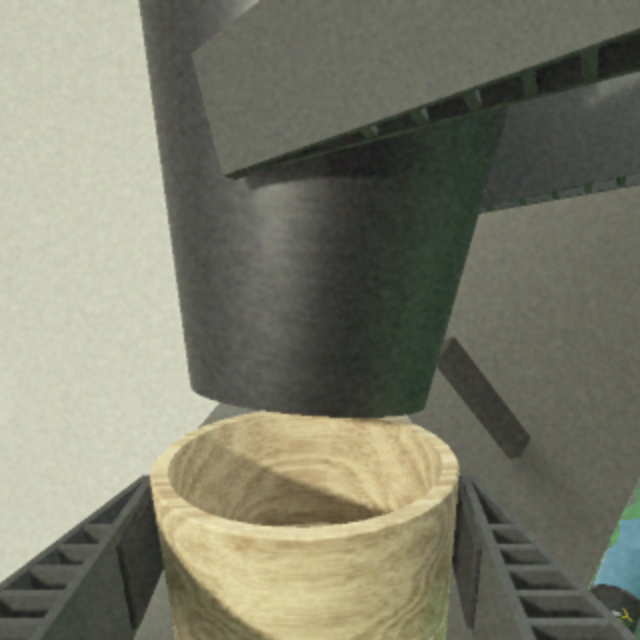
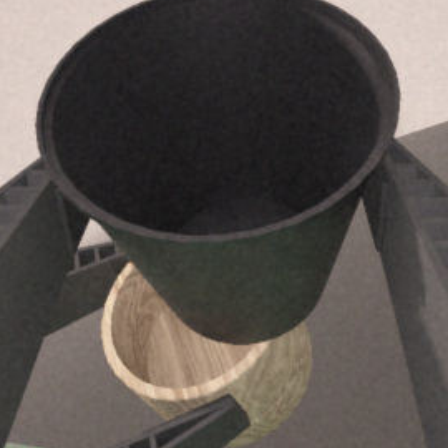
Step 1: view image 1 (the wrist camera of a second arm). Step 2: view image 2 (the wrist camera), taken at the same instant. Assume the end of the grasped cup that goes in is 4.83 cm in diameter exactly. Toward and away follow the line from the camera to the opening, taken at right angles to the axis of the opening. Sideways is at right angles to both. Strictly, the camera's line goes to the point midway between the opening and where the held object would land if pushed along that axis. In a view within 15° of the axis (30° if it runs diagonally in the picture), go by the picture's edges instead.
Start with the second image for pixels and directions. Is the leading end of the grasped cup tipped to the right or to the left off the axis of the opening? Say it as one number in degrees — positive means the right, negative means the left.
-9
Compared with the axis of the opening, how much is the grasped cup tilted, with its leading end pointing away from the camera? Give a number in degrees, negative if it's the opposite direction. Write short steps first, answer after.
Leading end at (244, 264)
50 mm back along its center line: (227, 153)
If it were straight, that would be at (185, 153)
The difference has a component of 19.2 px nearer to the camera
At about 3.08 px/mm, that's 19.2 / 3.08 = 6.2 mm
Its back end leans asin(6.2 / 50) = 7° that way, so its leading end points further from the camera
Answer: 7
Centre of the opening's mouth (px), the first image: (306, 459)
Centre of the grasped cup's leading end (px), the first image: (309, 393)
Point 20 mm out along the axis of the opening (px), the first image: (302, 355)
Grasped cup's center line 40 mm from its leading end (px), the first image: (324, 183)
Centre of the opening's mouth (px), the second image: (190, 302)
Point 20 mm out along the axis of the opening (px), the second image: (165, 267)
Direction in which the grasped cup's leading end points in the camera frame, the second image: [0.06, 0.64, 0.76]
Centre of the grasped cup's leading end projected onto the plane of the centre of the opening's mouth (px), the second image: (250, 275)
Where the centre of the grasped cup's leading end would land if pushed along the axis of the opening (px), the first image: (310, 421)
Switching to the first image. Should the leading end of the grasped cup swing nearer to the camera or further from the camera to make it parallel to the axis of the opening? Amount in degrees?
Further, 10°
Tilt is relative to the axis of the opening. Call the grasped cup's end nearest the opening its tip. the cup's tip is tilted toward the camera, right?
yes
